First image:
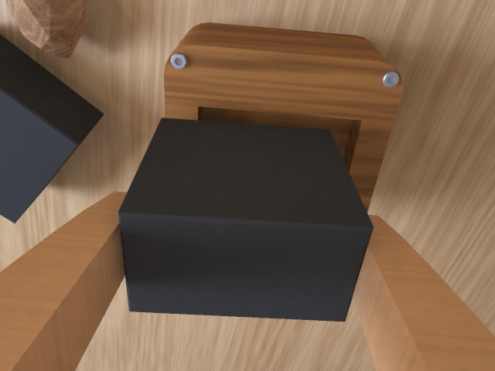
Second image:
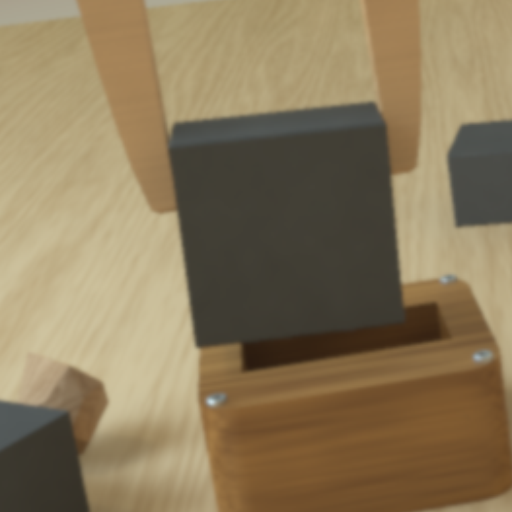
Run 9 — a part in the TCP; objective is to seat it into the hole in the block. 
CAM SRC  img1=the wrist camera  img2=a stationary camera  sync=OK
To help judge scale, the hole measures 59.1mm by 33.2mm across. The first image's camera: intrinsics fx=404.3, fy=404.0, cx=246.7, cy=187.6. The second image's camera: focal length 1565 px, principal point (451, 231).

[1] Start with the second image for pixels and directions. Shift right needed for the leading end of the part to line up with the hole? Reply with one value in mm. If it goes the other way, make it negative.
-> 12
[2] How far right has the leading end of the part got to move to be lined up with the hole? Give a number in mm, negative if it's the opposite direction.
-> 12
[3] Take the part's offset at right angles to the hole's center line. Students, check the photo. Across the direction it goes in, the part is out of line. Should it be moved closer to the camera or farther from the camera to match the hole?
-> Farther
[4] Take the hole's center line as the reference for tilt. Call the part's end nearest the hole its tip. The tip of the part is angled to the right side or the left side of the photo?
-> It is angled to the left side.
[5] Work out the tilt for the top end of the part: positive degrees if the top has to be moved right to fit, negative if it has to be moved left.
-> -2°
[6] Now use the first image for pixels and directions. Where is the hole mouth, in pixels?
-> (274, 154)
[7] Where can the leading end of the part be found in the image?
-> (243, 163)
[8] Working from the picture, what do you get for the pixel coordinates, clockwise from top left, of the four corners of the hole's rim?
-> (198, 106), (361, 120), (343, 196), (197, 184)
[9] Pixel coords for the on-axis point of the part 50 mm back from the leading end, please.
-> (242, 254)
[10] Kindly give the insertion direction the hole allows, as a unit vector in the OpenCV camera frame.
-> [0.03, -0.54, 0.84]
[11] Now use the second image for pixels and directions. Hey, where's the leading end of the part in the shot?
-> (298, 318)
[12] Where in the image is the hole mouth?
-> (343, 335)
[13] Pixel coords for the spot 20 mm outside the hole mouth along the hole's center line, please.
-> (333, 270)
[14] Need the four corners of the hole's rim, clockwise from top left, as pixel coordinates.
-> (240, 332), (436, 301), (452, 339), (241, 373)
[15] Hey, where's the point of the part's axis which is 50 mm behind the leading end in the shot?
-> (279, 147)
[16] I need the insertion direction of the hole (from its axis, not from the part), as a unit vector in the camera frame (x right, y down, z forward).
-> [0.12, 0.95, 0.29]
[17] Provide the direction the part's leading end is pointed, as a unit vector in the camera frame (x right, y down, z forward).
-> [0.08, 0.96, 0.27]
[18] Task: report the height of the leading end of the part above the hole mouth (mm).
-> 8 mm
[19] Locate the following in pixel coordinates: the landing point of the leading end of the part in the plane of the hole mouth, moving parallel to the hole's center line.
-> (302, 343)
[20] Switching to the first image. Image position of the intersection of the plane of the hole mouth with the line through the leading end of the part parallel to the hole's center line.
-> (244, 153)
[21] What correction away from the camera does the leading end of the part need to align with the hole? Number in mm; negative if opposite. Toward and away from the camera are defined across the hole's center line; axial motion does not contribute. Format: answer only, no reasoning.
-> 0
